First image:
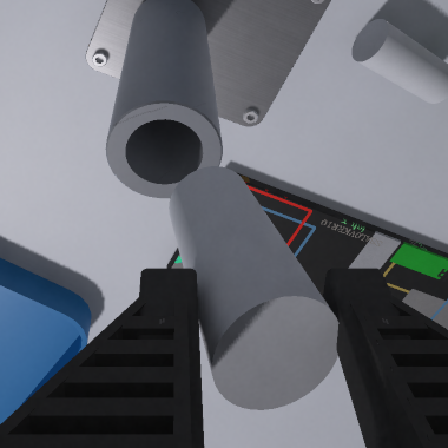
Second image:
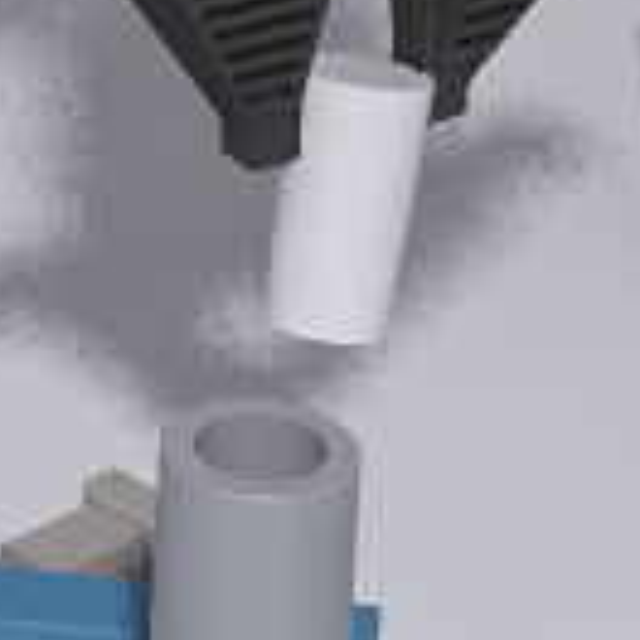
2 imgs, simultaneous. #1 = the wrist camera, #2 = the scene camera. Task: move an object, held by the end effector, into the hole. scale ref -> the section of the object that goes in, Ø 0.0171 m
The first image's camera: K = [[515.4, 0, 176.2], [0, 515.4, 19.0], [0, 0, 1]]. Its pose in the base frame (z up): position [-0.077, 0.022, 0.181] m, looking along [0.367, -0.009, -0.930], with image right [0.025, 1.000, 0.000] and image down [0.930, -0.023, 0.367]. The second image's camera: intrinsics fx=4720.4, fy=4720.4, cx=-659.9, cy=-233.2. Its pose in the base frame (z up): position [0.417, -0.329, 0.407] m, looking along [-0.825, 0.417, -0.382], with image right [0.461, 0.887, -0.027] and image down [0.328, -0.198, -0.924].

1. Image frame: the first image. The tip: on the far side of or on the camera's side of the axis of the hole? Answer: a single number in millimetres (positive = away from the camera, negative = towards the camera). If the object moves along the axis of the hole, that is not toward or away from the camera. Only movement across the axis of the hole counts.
1

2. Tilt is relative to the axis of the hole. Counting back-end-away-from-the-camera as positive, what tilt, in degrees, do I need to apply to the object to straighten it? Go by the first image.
7 degrees

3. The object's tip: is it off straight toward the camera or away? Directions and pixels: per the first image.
Away, by 7°.

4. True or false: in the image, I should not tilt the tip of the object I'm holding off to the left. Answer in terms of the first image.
True

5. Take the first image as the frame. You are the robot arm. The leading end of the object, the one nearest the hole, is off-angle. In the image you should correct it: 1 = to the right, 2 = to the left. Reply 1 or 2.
1

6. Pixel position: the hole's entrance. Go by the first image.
(164, 152)

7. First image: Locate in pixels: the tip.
(209, 203)

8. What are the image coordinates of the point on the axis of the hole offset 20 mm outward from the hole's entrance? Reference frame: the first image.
(161, 217)

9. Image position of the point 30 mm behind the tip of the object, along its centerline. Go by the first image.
(266, 328)

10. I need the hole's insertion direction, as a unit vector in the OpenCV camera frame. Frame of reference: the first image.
[0.00, -0.37, 0.93]

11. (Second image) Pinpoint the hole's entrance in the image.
(260, 446)

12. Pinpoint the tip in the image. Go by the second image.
(325, 324)

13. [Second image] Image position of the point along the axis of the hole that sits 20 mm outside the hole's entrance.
(267, 312)

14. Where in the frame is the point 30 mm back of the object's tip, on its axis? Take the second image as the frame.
(358, 102)

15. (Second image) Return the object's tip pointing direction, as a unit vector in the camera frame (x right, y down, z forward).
[-0.11, 0.98, 0.19]

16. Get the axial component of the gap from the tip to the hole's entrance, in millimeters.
16 mm

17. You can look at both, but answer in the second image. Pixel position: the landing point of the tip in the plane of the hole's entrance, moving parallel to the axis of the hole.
(318, 430)

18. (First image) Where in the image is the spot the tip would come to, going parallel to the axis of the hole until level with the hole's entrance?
(205, 153)

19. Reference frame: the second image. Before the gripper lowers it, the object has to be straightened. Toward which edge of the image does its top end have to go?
Left

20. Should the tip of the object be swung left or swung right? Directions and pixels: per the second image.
It should be swung right.
